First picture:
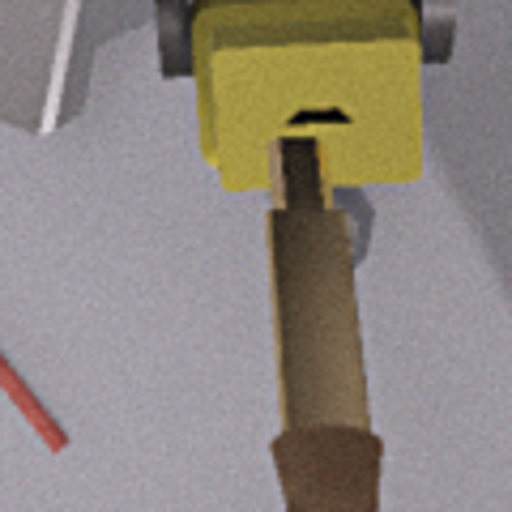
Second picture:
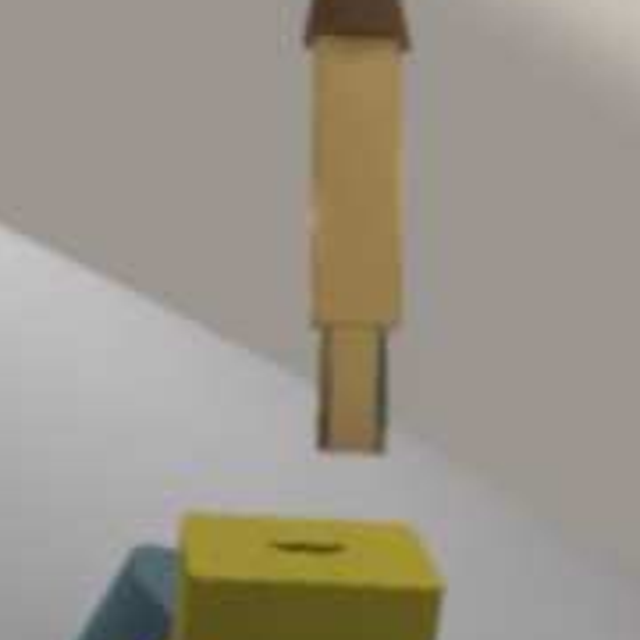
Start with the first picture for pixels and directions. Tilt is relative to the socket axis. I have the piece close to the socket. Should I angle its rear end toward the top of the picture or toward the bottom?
Top

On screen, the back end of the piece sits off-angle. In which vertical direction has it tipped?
Down

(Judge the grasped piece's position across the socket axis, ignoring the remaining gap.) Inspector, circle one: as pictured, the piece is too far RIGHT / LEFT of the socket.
Left

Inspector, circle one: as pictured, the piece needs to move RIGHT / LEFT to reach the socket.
Right

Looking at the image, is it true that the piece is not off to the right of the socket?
Yes
